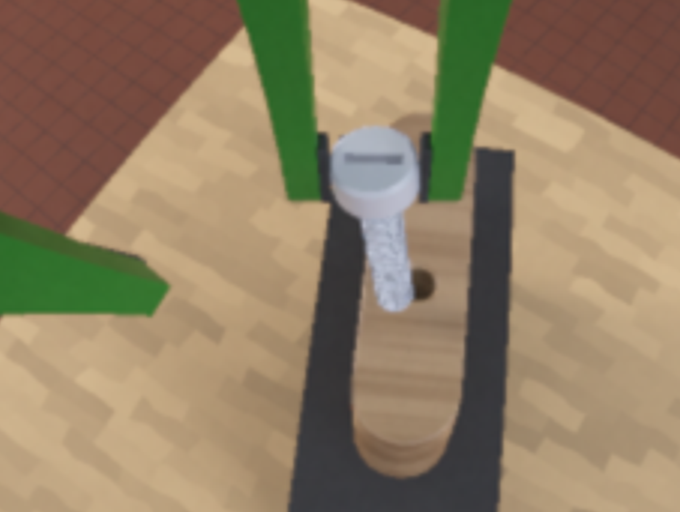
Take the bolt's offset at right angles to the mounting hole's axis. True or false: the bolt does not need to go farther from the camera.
False
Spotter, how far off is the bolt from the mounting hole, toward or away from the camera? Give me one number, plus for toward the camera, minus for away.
+5.7 mm
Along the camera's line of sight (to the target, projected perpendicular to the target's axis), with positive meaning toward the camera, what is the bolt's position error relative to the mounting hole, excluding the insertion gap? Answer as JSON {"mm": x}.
{"mm": 5.7}
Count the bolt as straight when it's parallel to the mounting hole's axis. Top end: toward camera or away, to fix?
toward
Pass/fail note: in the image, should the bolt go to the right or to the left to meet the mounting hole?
To the right
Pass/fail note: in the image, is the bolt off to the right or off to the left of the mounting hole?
Off to the left
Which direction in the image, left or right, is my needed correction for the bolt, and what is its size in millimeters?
Right, 5.0 mm
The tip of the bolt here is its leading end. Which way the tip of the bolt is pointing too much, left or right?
It points too much to the right.
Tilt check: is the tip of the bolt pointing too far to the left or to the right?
right
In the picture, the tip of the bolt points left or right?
right
